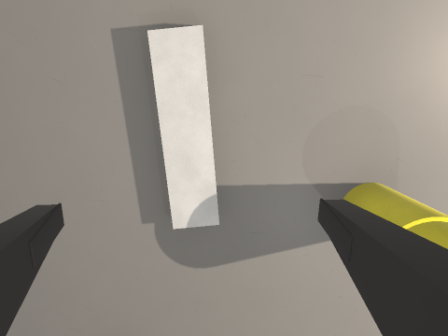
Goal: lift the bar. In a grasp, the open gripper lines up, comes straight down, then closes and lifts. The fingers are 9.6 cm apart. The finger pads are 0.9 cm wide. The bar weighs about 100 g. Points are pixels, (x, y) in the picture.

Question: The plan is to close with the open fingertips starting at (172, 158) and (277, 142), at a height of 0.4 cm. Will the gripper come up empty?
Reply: Yes
